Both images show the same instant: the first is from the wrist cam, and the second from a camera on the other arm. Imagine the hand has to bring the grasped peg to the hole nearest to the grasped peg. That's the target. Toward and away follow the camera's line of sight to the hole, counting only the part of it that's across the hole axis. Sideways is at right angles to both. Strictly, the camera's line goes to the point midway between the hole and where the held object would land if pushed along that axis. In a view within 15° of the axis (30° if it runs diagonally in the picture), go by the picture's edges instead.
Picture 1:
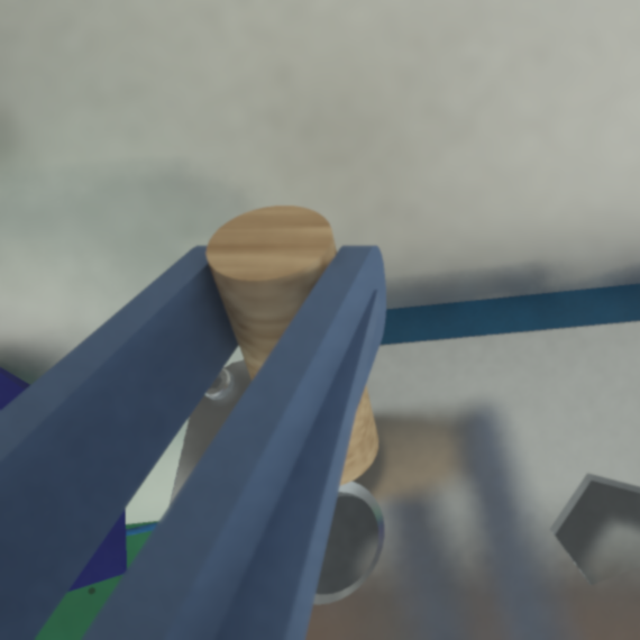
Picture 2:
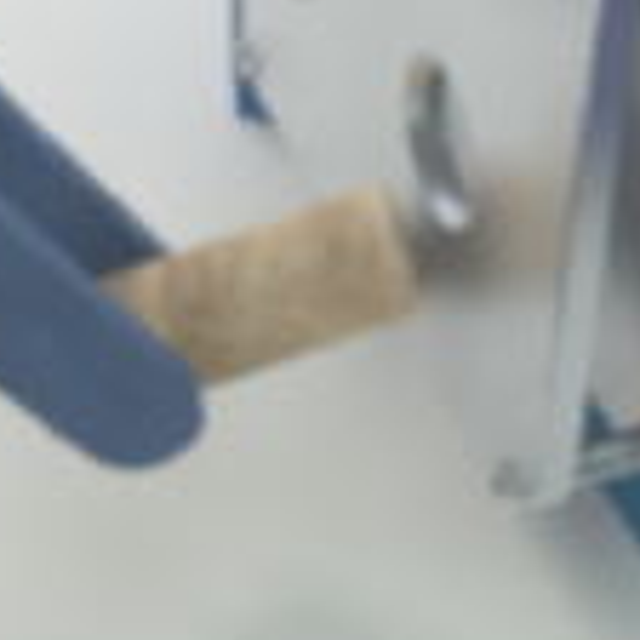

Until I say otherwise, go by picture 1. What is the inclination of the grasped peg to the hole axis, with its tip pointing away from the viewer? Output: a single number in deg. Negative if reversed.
0
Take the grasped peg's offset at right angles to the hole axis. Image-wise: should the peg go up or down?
Down
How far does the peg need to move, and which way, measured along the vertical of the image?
13.0 mm toward the bottom
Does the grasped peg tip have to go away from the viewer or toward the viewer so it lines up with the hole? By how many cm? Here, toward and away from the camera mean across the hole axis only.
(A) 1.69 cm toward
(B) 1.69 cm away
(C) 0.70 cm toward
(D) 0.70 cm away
C
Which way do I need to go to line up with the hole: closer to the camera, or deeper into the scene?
Closer to the camera.
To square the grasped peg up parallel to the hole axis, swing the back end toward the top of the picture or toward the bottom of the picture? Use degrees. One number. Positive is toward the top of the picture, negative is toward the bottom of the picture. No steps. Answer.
-22
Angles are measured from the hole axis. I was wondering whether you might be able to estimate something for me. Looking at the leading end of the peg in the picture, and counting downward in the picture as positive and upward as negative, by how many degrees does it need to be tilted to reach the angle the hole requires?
-22°
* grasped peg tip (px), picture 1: [330, 448]
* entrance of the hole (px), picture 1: [326, 539]
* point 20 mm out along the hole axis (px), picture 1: [267, 511]
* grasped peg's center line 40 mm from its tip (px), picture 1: [279, 272]
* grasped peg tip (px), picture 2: [405, 245]
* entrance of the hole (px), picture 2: [438, 141]
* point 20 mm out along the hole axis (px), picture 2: [270, 175]
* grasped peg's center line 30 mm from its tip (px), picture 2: [165, 331]
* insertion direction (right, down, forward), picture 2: [0.90, -0.21, 0.39]
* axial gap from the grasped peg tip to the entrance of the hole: 0.32 cm
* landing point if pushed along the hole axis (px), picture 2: [431, 240]
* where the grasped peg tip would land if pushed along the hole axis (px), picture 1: [338, 454]
